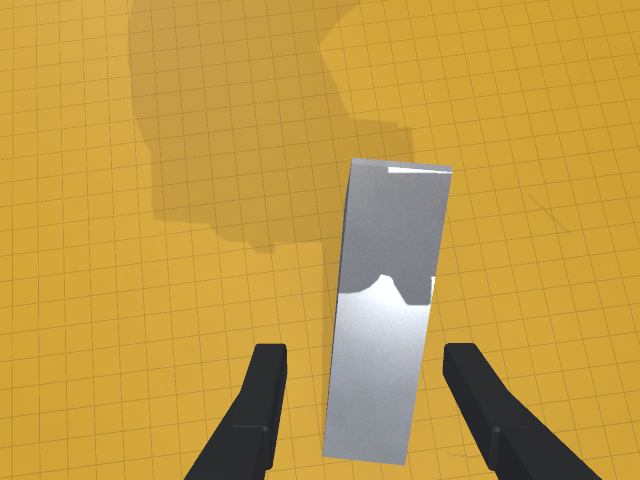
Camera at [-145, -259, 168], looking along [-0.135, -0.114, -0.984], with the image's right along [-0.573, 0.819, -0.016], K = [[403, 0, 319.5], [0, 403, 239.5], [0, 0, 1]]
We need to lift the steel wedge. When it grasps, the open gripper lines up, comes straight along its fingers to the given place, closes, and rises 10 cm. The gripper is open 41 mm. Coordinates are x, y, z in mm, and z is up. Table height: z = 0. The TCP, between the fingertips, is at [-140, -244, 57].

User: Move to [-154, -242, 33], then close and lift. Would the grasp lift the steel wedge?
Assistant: No.
